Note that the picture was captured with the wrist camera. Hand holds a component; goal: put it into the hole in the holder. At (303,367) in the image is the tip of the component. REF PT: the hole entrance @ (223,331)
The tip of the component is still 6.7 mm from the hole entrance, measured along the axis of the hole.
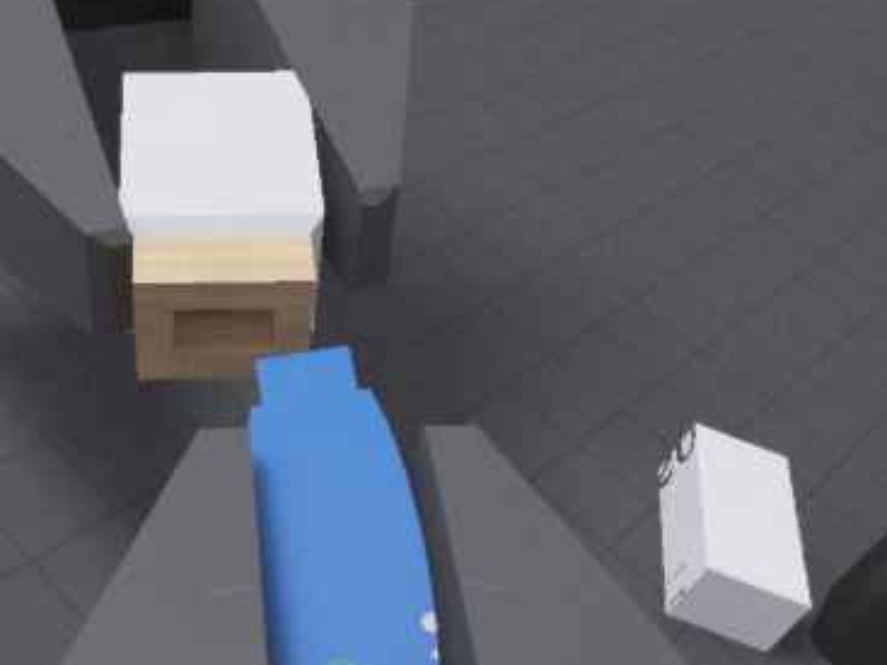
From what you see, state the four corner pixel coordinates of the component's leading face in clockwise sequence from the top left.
(257,359), (346,345), (348,375), (262,388)

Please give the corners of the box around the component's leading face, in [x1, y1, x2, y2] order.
[257, 345, 348, 388]

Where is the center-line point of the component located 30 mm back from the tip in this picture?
(351,636)

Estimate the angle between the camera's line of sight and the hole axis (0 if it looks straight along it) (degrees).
46°

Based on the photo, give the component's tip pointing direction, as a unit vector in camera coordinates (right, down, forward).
[-0.08, -0.80, 0.60]

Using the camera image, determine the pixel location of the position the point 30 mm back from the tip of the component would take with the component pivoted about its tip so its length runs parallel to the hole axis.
(329,622)

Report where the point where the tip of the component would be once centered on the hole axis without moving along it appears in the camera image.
(225,378)

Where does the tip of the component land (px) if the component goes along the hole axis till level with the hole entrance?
(298,321)

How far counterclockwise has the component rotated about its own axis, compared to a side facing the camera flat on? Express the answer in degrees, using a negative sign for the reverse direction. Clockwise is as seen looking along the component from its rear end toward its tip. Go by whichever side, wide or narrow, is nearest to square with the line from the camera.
-2

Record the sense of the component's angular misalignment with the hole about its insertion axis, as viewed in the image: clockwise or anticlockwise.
anticlockwise

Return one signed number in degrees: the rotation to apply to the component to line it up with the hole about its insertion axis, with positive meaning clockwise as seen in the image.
8

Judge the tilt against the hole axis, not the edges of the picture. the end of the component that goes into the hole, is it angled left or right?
left

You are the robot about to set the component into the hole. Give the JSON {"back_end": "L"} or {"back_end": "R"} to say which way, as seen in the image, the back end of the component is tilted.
{"back_end": "R"}

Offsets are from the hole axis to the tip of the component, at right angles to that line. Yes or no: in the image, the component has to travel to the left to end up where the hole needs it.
Yes

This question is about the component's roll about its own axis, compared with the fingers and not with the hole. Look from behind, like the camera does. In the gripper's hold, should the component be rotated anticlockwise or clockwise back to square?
It should be rotated clockwise by 8 degrees.

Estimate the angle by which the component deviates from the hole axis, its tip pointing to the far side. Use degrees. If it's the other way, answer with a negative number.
-6

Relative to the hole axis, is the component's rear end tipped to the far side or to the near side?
Far side
